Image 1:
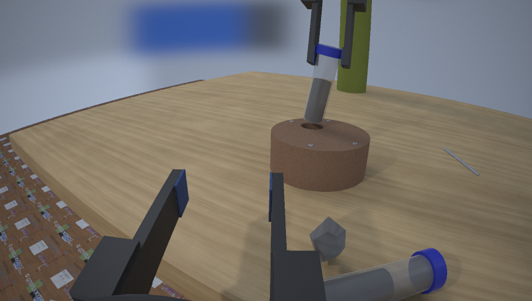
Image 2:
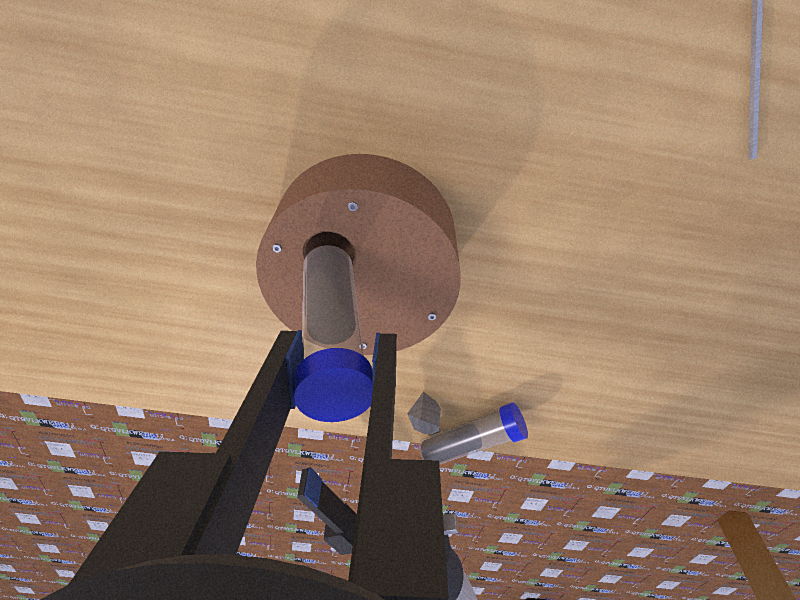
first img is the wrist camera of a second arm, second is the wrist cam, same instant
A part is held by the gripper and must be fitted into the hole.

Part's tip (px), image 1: (312, 120)
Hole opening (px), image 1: (312, 125)
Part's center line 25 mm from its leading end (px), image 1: (318, 96)
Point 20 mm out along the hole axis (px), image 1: (313, 106)
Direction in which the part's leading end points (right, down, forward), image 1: [-0.19, 0.89, 0.42]
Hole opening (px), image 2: (329, 254)
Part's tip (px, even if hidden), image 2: (327, 265)
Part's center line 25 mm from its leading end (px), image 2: (329, 299)
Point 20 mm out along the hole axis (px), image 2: (322, 280)
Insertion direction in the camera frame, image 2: [0.03, -0.62, 0.78]
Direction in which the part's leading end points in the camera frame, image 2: [-0.15, -0.61, 0.78]
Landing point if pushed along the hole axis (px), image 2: (329, 257)
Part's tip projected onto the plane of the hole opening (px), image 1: (312, 126)
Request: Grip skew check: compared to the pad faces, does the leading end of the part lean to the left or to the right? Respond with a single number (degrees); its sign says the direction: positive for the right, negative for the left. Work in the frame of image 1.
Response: -10
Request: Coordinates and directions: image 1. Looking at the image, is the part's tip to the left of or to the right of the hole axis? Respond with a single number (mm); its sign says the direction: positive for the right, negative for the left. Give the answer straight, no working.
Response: 0
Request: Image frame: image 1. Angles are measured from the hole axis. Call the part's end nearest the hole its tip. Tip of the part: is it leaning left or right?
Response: Left.
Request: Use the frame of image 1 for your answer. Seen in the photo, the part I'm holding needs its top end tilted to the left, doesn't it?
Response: Yes
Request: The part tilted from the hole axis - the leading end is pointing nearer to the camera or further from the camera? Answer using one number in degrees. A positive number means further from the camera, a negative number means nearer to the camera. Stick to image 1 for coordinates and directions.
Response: 1
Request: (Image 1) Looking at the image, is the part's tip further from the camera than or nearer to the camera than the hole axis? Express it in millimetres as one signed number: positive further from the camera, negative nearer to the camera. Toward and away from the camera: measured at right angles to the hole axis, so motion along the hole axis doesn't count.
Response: -1
